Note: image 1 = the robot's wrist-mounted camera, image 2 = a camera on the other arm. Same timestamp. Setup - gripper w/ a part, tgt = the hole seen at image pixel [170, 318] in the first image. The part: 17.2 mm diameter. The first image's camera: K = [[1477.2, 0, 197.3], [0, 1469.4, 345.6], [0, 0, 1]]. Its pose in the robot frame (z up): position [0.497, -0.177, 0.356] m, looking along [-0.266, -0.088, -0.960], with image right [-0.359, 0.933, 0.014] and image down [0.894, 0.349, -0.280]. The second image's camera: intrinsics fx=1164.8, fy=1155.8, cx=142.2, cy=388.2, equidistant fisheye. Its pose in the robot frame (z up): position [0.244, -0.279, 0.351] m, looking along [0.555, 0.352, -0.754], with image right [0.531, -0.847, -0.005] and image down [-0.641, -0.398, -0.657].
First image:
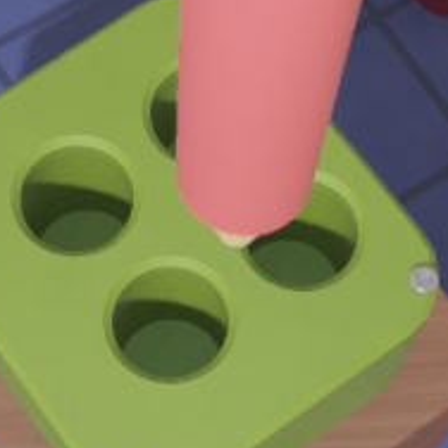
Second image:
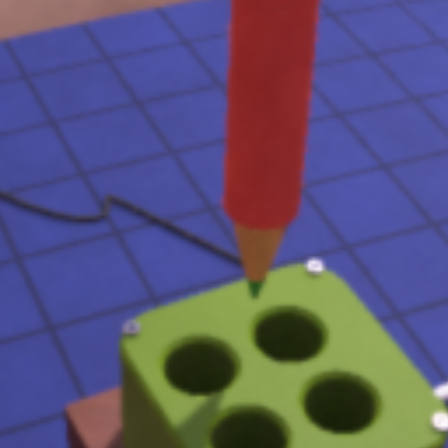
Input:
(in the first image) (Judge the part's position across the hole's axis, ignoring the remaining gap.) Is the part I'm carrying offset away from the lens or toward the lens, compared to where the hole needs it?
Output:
It's offset away from the lens.

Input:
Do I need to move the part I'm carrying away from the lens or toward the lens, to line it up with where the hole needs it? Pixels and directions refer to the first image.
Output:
I need to move it toward the lens.

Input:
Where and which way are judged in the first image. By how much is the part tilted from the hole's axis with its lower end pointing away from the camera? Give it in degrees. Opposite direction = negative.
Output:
0.5

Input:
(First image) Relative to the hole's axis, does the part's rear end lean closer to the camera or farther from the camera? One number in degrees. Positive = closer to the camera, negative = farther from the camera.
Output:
0.5

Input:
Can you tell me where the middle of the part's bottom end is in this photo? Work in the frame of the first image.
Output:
(234, 246)

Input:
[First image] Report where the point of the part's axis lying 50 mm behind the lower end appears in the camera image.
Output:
(255, 95)

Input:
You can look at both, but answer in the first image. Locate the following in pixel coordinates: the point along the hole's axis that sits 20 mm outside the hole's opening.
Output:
(169, 276)

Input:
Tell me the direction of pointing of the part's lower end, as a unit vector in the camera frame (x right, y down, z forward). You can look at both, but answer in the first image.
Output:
[-0.02, 0.27, 0.96]

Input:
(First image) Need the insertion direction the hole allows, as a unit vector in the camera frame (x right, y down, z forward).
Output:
[-0.01, 0.28, 0.96]

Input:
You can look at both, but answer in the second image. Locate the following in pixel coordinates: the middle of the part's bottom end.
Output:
(254, 295)

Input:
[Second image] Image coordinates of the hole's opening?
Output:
(288, 333)

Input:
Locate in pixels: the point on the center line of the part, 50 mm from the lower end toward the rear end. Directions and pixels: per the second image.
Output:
(266, 126)

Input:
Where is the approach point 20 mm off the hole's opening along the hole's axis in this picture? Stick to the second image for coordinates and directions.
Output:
(295, 276)

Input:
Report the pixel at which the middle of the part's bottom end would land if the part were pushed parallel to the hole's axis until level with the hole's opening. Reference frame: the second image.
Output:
(250, 344)

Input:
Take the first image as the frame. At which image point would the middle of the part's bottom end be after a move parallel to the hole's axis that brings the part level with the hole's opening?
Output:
(230, 284)

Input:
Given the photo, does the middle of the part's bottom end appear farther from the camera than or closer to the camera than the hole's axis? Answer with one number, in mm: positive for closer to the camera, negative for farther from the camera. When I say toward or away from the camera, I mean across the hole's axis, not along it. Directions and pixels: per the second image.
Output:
5.2

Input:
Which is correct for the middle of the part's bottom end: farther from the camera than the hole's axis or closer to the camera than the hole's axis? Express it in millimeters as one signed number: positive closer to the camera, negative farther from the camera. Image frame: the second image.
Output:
5.2
